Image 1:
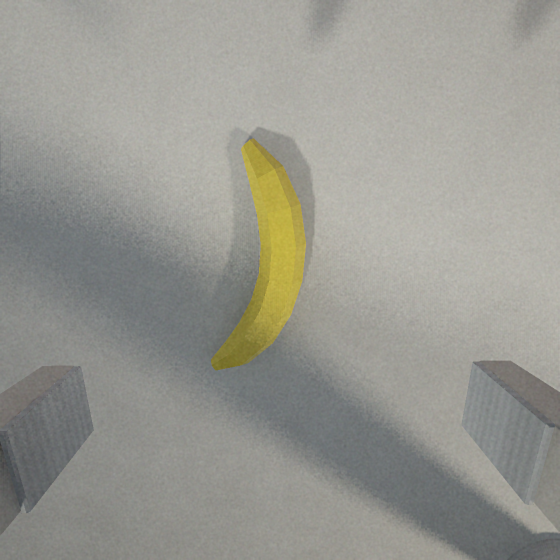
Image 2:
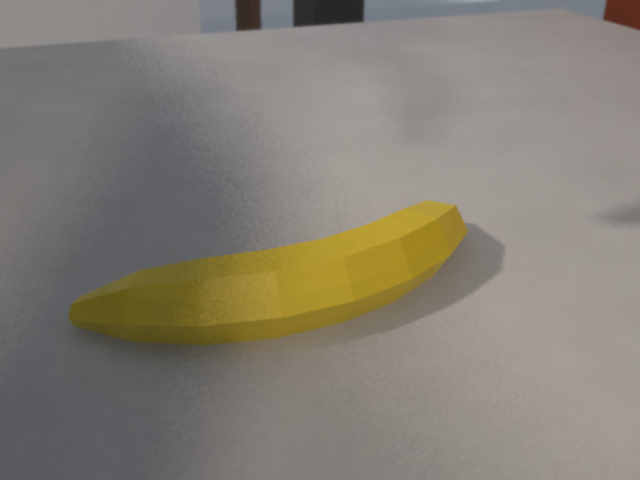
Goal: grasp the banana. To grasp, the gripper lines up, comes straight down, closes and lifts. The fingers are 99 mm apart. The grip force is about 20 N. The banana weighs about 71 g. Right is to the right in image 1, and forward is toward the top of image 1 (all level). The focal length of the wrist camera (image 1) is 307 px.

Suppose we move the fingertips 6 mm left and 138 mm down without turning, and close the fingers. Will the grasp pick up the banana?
Yes

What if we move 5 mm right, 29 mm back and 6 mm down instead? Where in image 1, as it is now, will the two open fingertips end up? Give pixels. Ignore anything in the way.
(131, 468) and (453, 463)

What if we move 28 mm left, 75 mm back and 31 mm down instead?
(94, 504) and (327, 500)

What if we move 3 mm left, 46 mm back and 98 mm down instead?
(190, 361) and (353, 359)

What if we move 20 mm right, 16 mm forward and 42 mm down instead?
(199, 291) and (459, 289)
